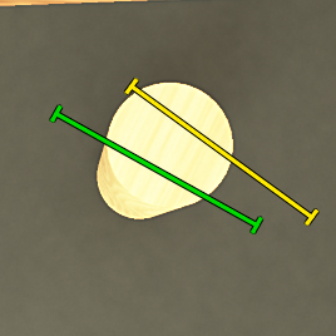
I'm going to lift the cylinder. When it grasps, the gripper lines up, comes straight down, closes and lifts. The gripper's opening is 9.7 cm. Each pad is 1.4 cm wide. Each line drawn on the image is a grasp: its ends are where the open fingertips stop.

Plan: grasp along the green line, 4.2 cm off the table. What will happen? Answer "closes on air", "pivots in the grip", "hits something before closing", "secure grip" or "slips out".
secure grip
